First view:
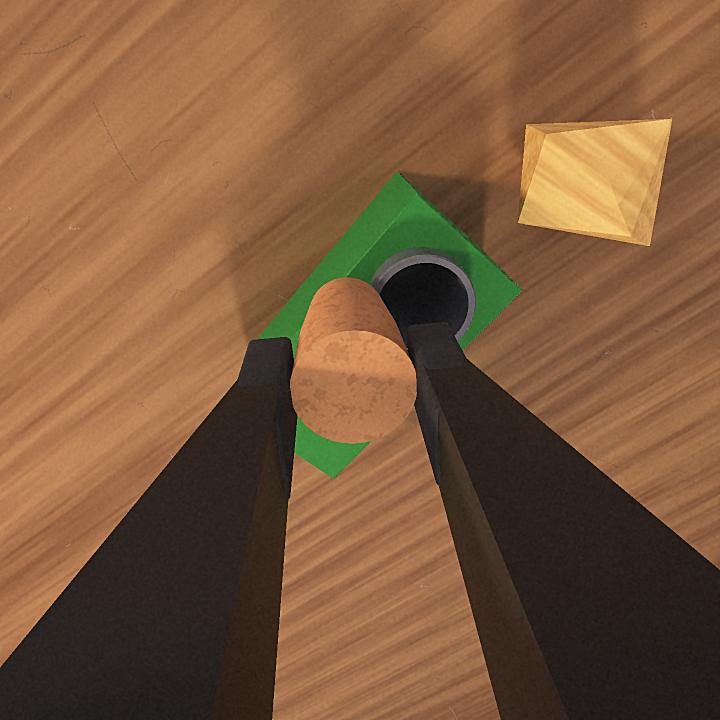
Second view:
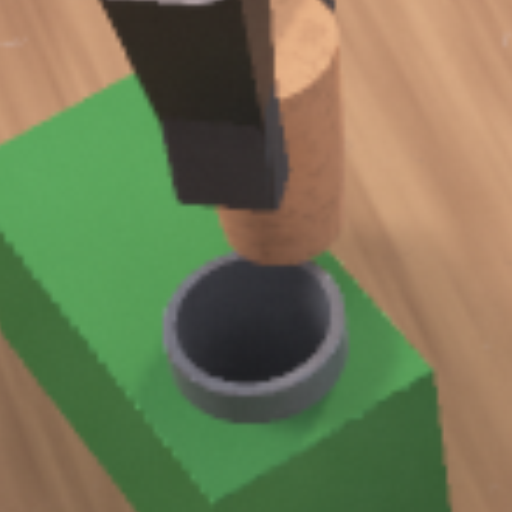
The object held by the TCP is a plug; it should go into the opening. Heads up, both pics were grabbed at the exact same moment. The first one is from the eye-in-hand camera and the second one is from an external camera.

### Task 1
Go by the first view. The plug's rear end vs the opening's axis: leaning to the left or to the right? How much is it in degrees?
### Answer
0.0°
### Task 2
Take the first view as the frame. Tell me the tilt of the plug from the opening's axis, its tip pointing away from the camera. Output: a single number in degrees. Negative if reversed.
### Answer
0.0
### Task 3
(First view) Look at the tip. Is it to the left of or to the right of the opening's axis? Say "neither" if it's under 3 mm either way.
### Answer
Left
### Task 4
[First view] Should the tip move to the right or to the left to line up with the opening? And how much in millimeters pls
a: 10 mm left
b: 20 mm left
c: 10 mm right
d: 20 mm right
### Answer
d
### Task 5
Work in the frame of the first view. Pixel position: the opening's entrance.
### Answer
(422, 307)
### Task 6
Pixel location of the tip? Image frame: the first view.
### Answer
(346, 313)
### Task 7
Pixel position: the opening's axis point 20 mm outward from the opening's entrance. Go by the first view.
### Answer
(435, 336)
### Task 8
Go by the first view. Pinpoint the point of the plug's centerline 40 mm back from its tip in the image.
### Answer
(353, 381)
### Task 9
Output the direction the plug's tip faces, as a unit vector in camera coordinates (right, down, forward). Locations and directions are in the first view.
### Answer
[-0.04, -0.44, 0.90]
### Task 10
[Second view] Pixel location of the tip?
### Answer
(283, 217)
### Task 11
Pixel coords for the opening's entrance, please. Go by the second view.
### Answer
(253, 319)
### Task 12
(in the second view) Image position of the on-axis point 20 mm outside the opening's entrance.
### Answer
(238, 242)
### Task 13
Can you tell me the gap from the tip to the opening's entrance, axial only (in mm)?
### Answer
0 mm
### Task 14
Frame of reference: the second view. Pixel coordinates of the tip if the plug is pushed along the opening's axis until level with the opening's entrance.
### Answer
(283, 218)
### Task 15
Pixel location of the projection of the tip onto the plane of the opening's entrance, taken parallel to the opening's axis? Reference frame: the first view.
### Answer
(346, 313)
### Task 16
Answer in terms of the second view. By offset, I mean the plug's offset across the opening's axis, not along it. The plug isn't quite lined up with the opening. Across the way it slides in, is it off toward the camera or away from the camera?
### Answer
away
